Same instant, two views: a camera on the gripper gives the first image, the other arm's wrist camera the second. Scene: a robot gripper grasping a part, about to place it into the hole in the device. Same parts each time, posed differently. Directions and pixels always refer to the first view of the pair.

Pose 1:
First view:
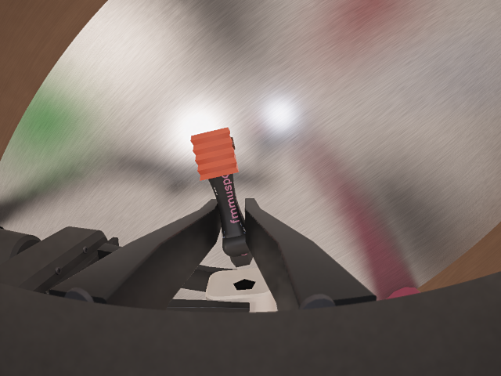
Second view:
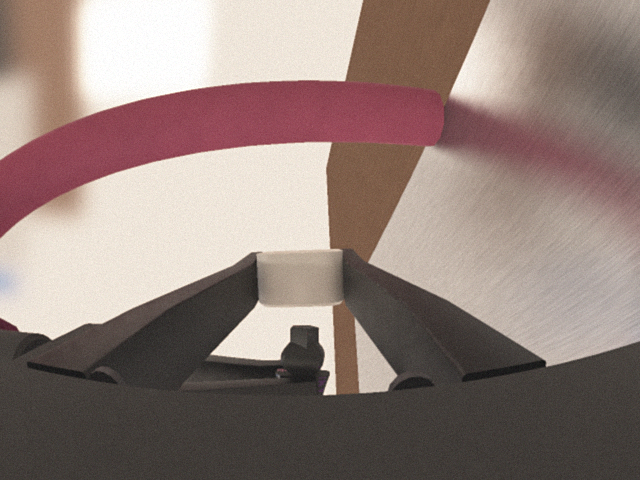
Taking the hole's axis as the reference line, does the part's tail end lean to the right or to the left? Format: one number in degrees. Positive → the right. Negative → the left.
-7
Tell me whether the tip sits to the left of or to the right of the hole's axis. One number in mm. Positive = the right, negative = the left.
+0.5
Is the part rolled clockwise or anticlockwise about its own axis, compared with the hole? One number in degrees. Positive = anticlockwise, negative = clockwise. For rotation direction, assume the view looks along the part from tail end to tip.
+3
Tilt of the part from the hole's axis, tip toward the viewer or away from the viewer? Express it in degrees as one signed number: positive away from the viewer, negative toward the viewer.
+3
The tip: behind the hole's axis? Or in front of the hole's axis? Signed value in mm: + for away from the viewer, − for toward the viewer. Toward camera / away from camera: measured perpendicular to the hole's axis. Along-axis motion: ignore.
+4.0
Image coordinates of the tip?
[242, 261]
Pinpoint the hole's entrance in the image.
[244, 284]

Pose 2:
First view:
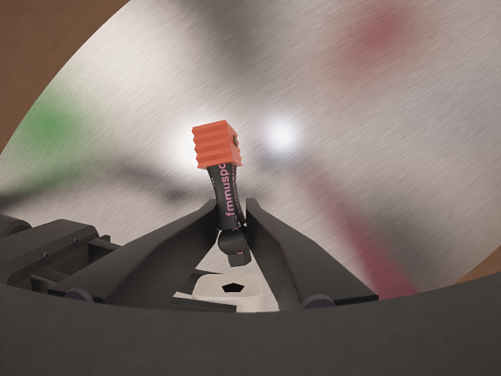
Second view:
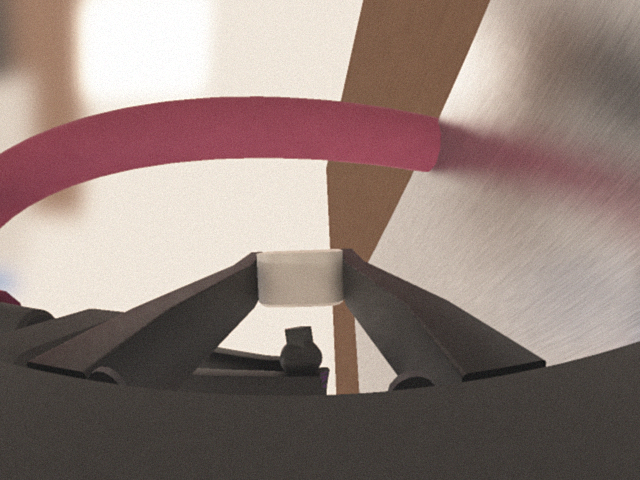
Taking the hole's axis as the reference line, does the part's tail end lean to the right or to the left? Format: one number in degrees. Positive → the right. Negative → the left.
-8
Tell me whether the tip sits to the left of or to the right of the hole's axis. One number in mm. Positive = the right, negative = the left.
+4.1
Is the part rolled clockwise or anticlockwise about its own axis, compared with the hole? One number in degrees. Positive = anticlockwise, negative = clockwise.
-7
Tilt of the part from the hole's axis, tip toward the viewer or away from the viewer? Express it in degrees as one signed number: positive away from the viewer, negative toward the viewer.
-7
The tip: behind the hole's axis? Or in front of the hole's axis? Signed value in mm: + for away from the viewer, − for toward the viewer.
+0.3
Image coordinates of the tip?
[239, 263]
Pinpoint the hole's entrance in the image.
[232, 287]

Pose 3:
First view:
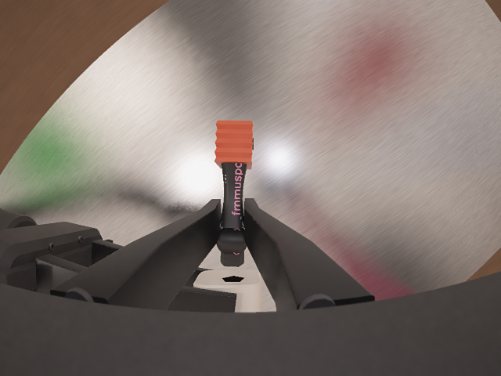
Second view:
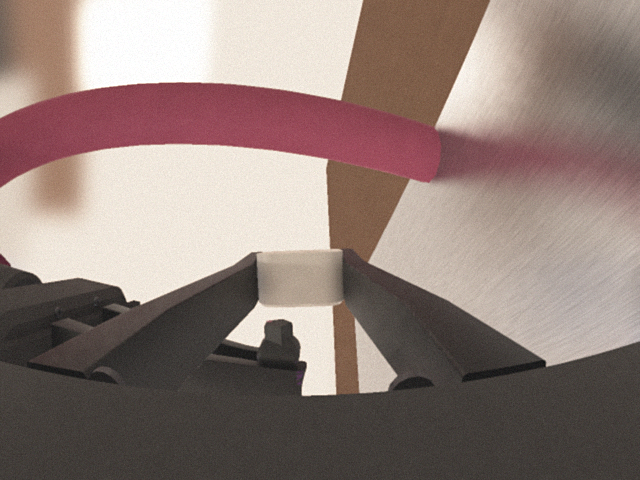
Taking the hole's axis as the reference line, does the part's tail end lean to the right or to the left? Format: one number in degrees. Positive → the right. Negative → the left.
+3
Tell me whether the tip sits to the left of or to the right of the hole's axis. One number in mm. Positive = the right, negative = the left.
-0.3
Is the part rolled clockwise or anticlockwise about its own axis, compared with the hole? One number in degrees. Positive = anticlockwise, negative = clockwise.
-1
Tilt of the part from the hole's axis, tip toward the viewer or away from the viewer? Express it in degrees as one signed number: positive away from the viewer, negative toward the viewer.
0
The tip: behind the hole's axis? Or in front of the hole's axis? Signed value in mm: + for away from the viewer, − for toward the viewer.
-7.3
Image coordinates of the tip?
[232, 264]
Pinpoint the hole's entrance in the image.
[233, 279]

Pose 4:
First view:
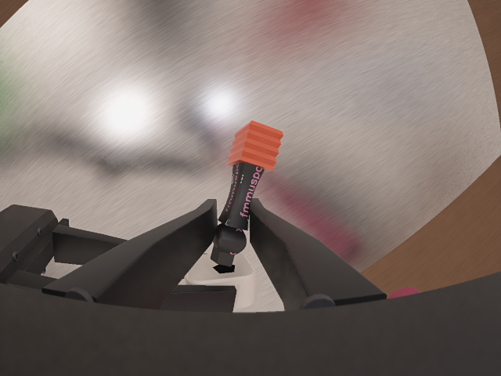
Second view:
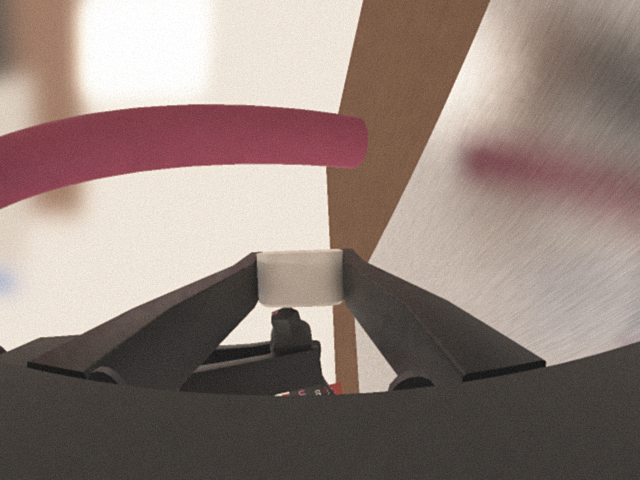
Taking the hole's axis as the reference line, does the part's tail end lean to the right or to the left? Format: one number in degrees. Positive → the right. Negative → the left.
+15
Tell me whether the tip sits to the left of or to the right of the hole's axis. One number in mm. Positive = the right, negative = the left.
-1.4
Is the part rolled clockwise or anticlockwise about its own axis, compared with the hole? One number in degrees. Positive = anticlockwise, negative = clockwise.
-3
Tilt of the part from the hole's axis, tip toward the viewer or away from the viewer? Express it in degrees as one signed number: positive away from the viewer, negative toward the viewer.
-15
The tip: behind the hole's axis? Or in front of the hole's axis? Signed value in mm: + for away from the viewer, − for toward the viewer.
-4.7
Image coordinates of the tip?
[222, 262]
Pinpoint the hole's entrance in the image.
[224, 268]

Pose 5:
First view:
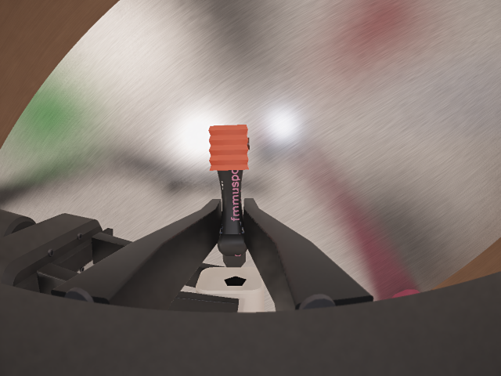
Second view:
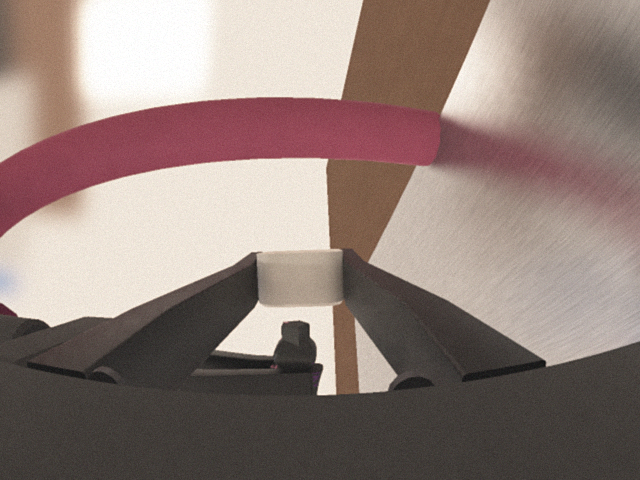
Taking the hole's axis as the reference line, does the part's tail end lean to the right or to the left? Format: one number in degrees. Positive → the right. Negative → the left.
0
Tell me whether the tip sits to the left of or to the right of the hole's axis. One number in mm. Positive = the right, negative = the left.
0.0
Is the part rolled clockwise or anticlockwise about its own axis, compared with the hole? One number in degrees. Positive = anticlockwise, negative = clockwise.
0
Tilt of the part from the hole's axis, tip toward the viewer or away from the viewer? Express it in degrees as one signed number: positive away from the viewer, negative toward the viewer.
0
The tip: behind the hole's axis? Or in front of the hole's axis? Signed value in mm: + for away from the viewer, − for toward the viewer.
0.0
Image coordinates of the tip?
[234, 263]
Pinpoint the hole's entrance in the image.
[235, 281]
